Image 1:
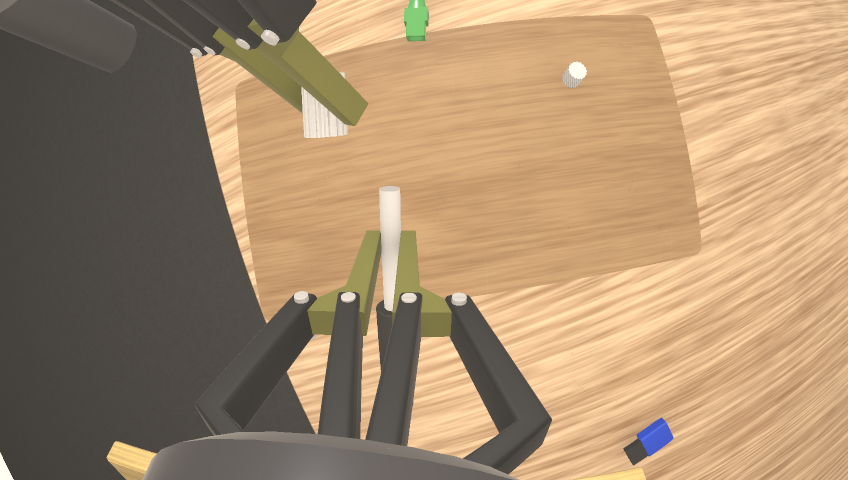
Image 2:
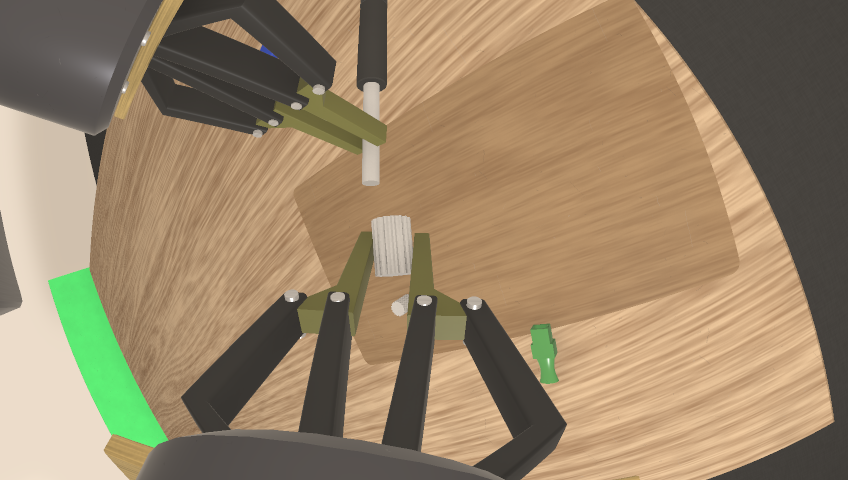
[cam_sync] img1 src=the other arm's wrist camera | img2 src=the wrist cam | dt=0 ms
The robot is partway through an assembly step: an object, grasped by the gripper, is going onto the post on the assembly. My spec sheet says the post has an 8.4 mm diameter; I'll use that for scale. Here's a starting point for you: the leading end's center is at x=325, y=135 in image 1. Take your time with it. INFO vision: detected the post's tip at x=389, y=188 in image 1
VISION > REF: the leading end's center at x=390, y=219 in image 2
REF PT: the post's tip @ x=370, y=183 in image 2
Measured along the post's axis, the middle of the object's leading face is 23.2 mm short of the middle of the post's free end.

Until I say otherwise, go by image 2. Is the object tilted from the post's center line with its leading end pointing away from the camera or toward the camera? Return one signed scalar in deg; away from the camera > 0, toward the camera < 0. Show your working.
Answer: If it were straight, the object would be seen about 77° from end-on
It's seen about 78° from end-on
Its rear end leans 78 - 77 = 1° away from the camera, so its leading end points toward the camera
=> -1
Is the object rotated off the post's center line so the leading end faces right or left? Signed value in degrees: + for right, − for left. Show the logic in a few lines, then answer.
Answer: Leading end at x=390, y=219
20 mm back along its center line: x=394, y=268
If it were straight, that would be at x=392, y=268
The difference has a component of 2.7 px right
At about 2.51 px/mm, that's 2.7 / 2.51 = 1.1 mm
Its rear end leans asin(1.1 / 20) = 3° that way, so its leading end points left
=> -3
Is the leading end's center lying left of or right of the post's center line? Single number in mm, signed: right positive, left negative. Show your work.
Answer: Leading end at x=390, y=219, post at x=370, y=183
Gap along the axis ≈ 23.2 mm
Pushed straight on, it lands at x=389, y=166
Its miss has a component of 19.0 px right
Scale that way ≈ 2.23 px/mm
Offset = 19.0 / 2.23 = 8.5 mm
=> 8.5
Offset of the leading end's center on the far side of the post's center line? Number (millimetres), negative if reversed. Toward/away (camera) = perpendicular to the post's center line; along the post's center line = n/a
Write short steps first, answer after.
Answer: Image 2: leading end at x=390, y=219, post at x=370, y=183
Image 1: leading end at x=325, y=135, post at x=389, y=188
Let g be the gap along the axis, d the offset away from image 2's camera, and s the offset to the right in image 2
s ≈ 8.5 mm
In image 2 it looks 14.8 mm out along the axis: 0.95 g + 0.32 d - 0.01 s = 14.8
In image 1 it looks -22.8 mm across the axis (right is positive): 0.77 d - 0.64 s = -22.8
Solving: g = 23.3 mm, d = -22.5 mm
=> -22.5
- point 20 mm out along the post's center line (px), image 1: x=388, y=138
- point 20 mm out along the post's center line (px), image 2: x=371, y=224
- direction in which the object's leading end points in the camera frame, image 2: [-0.09, -0.98, 0.15]
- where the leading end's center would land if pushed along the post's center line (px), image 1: x=329, y=196
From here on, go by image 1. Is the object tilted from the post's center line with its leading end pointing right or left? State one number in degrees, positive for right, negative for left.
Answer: 1
